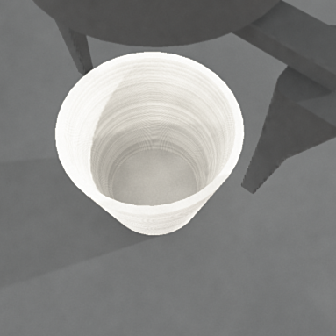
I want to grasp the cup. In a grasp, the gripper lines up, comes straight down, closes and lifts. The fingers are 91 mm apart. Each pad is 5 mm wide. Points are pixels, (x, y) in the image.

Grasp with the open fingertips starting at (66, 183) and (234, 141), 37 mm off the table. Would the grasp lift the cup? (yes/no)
yes
